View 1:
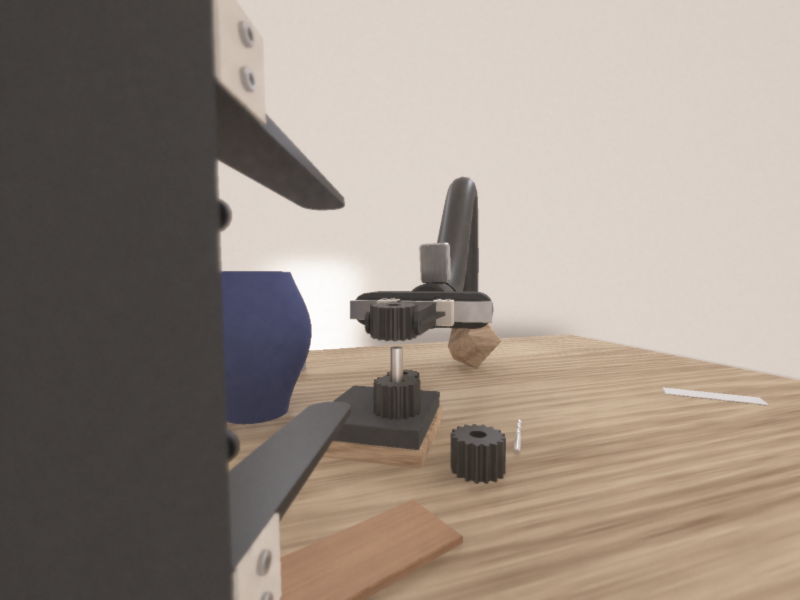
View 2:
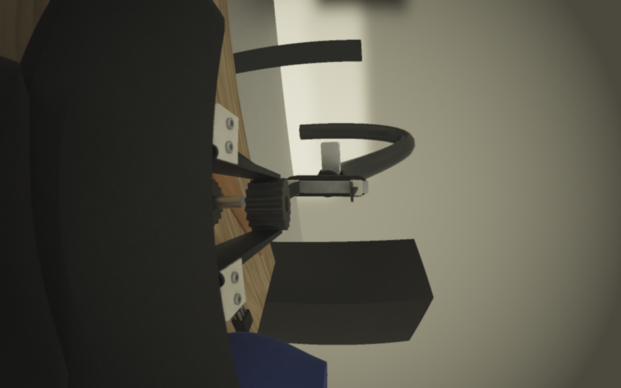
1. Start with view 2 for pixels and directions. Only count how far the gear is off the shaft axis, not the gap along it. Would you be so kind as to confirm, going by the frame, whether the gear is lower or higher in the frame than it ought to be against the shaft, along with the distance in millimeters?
Lower, 2.3 mm
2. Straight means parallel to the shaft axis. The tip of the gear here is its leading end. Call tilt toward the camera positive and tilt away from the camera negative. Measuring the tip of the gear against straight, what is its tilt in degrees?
+2.7°
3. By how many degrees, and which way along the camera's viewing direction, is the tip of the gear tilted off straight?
2.7° toward the camera
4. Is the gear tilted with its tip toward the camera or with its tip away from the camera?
It's tilted 2.7° with its tip toward the camera.
